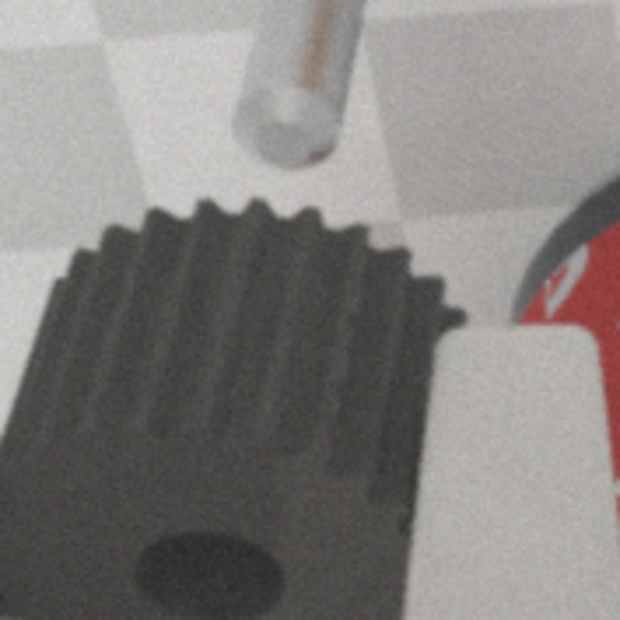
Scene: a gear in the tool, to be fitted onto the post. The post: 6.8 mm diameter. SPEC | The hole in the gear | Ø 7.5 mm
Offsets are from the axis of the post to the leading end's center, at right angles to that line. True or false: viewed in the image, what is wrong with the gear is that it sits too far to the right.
True
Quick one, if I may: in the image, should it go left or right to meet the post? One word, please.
left
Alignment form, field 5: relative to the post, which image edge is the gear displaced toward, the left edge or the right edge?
Right edge
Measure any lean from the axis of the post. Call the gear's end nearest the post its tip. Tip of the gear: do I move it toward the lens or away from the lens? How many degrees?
Away from the lens, 7°
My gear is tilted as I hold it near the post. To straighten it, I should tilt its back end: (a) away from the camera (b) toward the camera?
b
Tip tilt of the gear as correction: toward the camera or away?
As correction, the tip should be tilted 7° away from the camera.
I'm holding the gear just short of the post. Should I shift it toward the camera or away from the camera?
I should shift it away from the camera.
